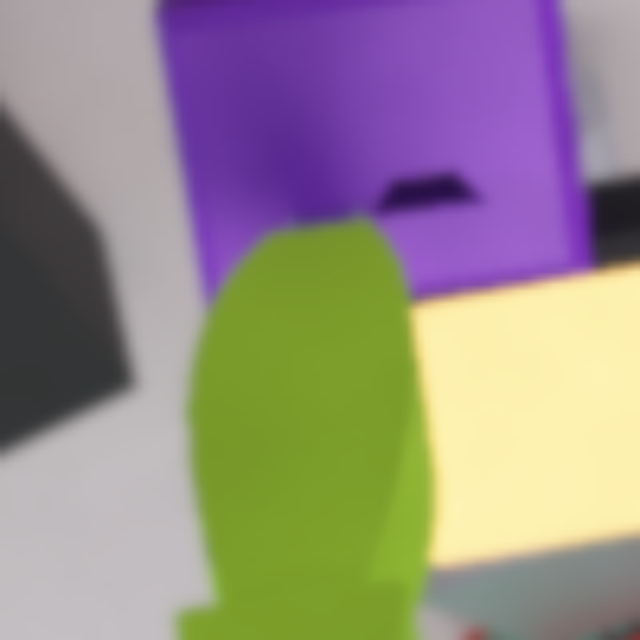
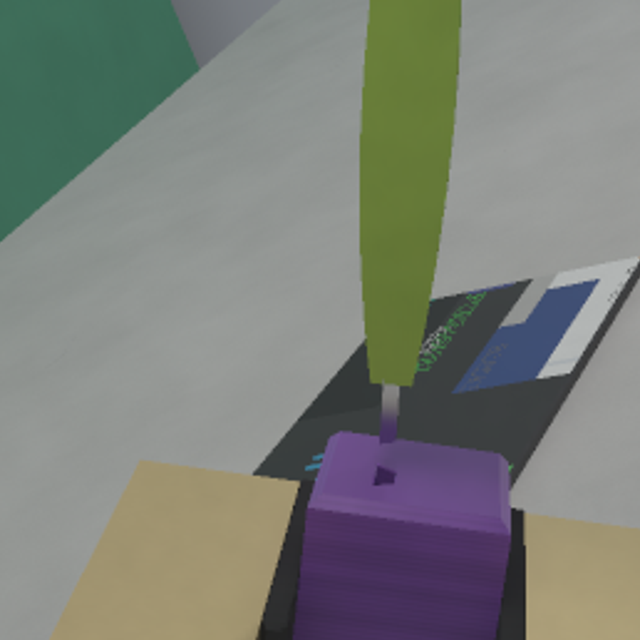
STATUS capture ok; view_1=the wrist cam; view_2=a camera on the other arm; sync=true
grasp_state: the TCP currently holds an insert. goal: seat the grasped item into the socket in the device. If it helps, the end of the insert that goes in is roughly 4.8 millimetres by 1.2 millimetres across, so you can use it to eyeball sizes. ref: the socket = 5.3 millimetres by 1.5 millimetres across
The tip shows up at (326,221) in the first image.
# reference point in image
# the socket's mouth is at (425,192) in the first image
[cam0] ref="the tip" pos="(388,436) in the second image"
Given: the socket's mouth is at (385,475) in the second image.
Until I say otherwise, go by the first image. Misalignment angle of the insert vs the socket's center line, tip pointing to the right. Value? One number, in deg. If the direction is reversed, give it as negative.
-1

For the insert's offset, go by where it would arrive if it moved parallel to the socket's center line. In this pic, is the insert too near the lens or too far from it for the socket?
Too far

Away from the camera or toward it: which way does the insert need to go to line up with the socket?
toward

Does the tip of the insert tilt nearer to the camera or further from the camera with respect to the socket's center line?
nearer
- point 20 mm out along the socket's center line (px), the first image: (419,330)
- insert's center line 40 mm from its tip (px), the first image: (306,587)
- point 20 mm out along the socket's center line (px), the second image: (418,209)
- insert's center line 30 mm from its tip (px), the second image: (415,29)
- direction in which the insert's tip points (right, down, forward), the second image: [-0.08, 0.92, 0.39]
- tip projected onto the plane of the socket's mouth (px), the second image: (386,457)
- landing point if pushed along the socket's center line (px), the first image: (327,210)
